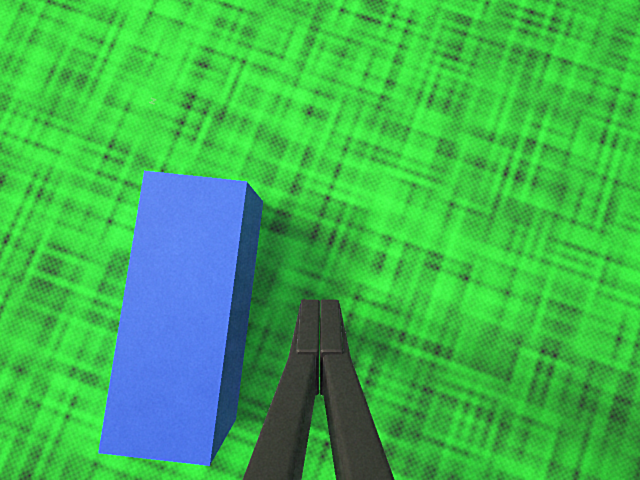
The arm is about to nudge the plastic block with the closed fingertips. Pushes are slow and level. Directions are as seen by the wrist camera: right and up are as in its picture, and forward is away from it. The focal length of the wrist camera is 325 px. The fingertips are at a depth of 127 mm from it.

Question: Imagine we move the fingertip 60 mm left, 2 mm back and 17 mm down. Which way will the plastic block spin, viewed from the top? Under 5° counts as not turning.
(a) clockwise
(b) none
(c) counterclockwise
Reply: a
